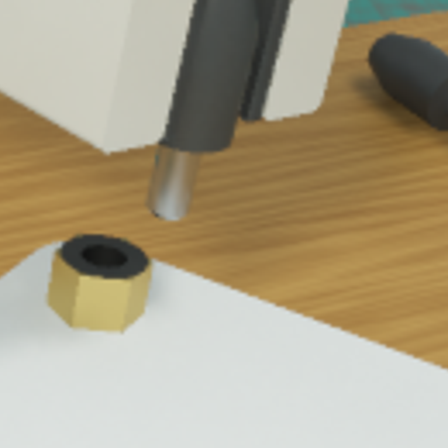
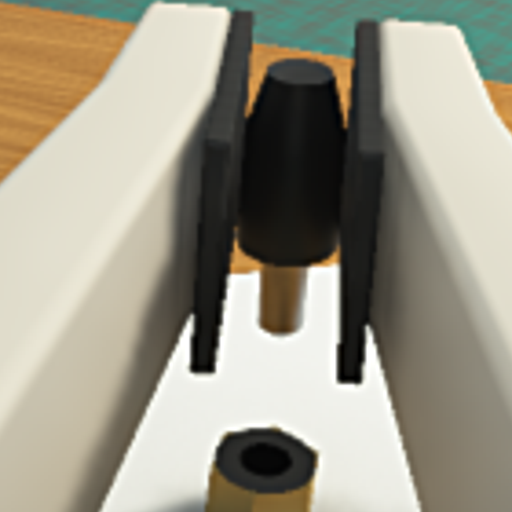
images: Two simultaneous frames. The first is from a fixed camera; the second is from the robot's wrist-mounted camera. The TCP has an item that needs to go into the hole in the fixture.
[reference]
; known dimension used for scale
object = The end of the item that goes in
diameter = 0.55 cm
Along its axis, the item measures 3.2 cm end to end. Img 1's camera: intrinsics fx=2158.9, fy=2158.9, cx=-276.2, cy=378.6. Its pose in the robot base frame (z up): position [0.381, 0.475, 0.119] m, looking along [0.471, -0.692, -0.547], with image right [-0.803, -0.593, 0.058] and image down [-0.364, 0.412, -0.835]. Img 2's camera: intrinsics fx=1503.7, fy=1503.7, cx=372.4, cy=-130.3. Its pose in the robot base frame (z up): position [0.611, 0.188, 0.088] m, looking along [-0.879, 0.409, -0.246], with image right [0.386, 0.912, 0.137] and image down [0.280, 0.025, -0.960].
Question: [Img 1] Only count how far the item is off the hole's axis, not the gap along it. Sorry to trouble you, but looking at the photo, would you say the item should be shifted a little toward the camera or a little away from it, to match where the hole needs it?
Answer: away
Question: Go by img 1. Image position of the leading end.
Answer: [165, 212]
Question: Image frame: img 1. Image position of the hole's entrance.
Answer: [104, 256]
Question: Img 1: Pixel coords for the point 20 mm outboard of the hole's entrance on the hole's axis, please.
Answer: [128, 117]
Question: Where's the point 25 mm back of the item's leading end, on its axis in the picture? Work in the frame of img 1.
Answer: [210, 24]
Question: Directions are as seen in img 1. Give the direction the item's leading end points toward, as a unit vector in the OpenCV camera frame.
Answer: [-0.10, 0.85, 0.52]
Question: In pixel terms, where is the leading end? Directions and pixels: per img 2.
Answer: [279, 328]
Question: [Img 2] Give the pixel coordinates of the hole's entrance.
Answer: [265, 460]
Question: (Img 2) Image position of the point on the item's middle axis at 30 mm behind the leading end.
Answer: [299, 85]
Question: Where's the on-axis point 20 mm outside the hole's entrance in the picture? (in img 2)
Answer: [287, 299]
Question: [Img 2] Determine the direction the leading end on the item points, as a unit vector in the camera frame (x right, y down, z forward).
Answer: [-0.09, 0.96, 0.25]
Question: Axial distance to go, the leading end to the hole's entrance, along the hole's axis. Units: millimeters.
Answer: 10.9 mm
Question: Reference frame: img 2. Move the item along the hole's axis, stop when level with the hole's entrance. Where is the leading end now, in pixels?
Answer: [268, 411]
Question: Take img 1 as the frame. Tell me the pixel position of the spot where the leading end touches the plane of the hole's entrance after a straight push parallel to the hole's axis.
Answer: [151, 288]
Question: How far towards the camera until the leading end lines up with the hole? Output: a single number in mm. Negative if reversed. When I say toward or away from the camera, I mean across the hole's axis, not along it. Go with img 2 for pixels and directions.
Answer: +9.0
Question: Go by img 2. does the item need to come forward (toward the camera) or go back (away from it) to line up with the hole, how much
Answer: forward, 9.0 mm
